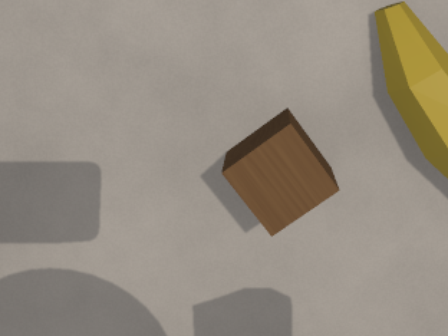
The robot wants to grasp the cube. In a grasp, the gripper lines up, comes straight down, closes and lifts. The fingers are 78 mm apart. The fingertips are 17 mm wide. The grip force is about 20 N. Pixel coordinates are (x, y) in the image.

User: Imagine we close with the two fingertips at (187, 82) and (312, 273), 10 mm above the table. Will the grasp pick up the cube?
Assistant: Yes
